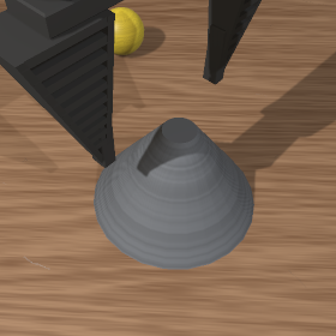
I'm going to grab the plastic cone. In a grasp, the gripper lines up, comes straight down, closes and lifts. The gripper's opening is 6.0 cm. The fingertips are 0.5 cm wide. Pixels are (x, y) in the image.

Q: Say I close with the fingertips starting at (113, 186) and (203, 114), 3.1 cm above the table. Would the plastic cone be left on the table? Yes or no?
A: Yes
